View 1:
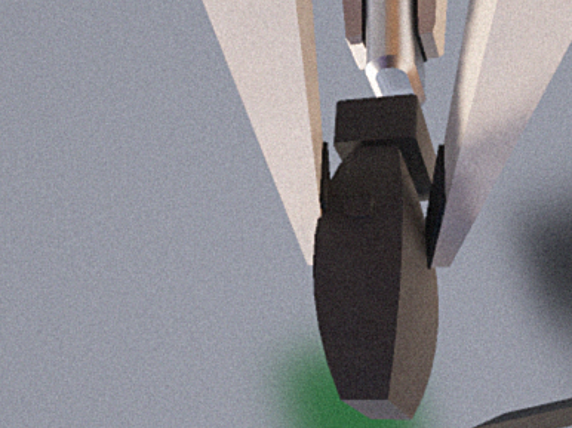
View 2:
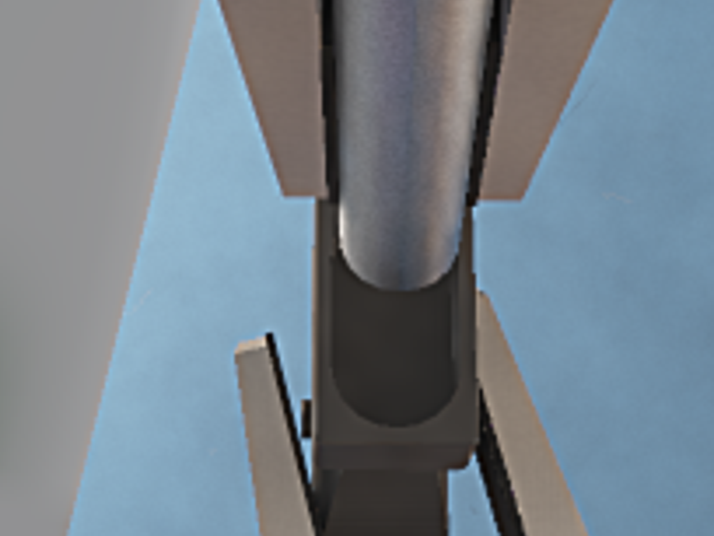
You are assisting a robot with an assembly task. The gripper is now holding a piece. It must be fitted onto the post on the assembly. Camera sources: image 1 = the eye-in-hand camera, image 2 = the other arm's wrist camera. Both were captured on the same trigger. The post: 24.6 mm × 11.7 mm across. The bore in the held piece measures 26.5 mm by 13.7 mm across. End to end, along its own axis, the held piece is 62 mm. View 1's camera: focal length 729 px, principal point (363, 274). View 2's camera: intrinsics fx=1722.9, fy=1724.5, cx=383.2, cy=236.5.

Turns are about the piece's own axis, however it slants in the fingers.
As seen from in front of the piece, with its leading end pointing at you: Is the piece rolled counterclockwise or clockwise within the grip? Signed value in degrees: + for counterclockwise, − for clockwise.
-14
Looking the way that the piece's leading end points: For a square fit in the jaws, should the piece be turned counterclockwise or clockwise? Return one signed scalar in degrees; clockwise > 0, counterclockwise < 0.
14
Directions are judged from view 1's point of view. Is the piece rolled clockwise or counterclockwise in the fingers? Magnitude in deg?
14° counterclockwise
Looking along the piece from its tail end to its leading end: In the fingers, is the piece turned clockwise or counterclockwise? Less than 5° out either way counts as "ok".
counterclockwise
